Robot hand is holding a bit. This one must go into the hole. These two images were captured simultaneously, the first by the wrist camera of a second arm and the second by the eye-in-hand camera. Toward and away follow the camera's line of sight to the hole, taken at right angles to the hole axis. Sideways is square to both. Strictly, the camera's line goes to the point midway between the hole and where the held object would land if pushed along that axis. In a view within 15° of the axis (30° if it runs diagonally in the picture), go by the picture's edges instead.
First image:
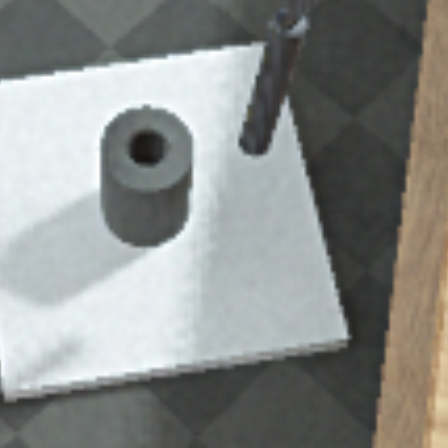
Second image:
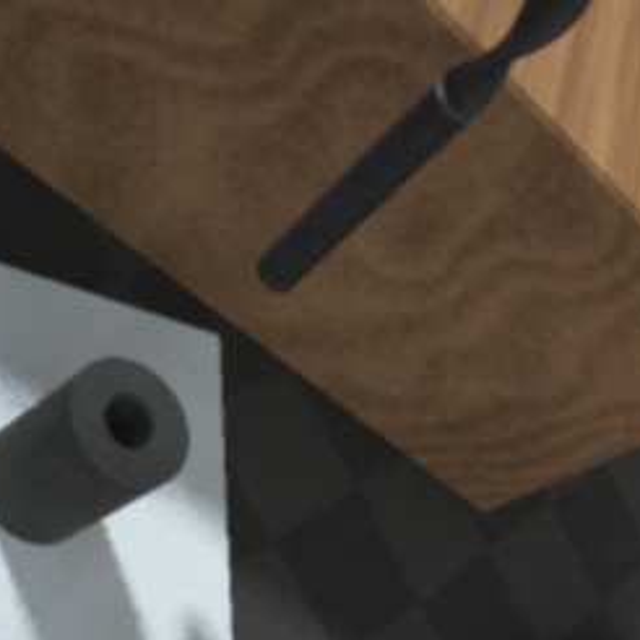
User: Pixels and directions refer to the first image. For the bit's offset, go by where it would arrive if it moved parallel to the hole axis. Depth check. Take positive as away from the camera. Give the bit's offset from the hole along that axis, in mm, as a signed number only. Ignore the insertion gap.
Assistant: -3.8
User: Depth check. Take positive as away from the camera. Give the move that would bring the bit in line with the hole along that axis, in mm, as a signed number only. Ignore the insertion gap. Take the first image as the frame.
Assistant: +3.8
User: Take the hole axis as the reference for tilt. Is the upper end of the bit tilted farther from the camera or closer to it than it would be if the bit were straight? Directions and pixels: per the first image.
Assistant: farther
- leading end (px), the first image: x=253, y=144
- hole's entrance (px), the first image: x=147, y=147
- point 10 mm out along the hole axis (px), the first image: x=148, y=107
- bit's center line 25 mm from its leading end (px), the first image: x=293, y=10
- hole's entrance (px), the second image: x=131, y=422
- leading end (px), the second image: x=272, y=276
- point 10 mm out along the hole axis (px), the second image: x=200, y=377
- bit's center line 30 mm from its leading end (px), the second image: x=522, y=35
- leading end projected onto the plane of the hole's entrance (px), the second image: x=198, y=327
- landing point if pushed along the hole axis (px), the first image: x=247, y=186
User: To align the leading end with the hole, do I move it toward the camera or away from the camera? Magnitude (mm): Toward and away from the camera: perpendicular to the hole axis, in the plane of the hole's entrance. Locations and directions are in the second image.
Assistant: toward, 12.1 mm
